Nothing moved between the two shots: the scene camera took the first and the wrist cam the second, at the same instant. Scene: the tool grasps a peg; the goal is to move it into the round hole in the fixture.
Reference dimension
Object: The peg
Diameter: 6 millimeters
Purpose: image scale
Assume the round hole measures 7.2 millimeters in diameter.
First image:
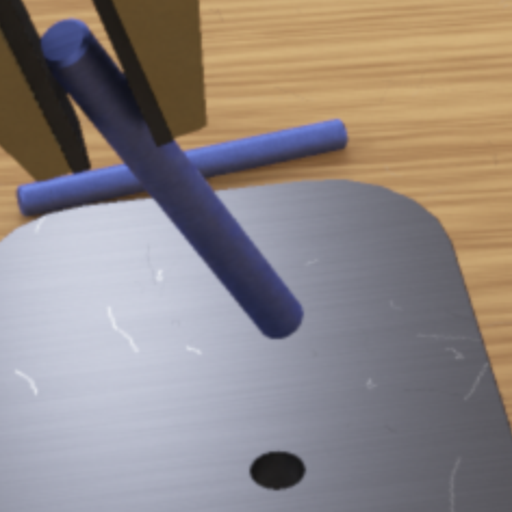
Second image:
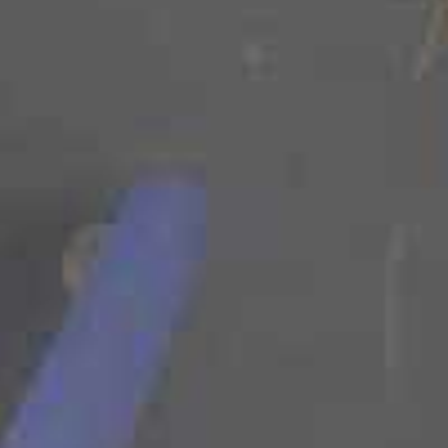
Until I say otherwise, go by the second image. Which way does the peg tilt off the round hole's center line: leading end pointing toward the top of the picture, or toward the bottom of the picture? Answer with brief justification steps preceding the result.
Leading end at (169,218)
30 mm back along its center line: (83,404)
If it were straight, that would be at (262,216)
The difference has a component of 189.7 px toward the bottom of the picture
At about 18.48 px/mm, that's 189.7 / 18.48 = 10.3 mm
Its back end leans asin(10.3 / 30) = 20° that way, so its leading end points toward the top of the picture
Answer: Up

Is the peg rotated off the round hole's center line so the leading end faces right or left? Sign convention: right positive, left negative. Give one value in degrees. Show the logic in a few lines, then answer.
Leading end at (169,218)
30 mm back along its center line: (83,404)
If it were straight, that would be at (262,216)
The difference has a component of 168.2 px left
At about 18.23 px/mm, that's 168.2 / 18.23 = 9.2 mm
Its back end leans asin(9.2 / 30) = 18° that way, so its leading end points right
Answer: +18

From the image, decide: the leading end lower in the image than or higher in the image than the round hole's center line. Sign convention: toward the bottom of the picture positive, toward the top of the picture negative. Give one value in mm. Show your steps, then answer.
Leading end at (169,218), round hole at (108,268)
Gap along the axis ≈ 22.4 mm
Pushed straight in, it lands at (121,219)
Its miss has a component of 49.5 px toward the top of the picture
Scale that way ≈ 13.04 px/mm
Offset = 49.5 / 13.04 = 3.8 mm
Answer: -3.8
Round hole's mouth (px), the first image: (277,470)
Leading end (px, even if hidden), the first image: (282,319)
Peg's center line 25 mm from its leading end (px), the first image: (205,223)
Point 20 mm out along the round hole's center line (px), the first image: (272,354)
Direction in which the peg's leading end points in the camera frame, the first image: [0.36, 0.42, 0.83]
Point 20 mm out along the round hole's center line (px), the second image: (149,274)
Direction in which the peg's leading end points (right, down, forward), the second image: [0.18, -0.36, 0.92]
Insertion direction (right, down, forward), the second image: [-0.15, -0.02, 0.99]
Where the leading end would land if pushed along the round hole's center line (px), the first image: (287,449)

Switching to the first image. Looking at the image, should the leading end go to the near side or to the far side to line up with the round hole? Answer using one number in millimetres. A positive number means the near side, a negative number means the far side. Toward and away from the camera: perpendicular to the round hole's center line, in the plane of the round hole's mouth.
+3.7

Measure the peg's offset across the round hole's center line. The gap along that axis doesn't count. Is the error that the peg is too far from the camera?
Yes

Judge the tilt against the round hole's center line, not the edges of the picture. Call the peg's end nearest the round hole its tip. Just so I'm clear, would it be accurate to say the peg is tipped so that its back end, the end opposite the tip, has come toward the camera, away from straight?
Yes

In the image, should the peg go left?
Yes

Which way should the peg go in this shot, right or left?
It should go left.
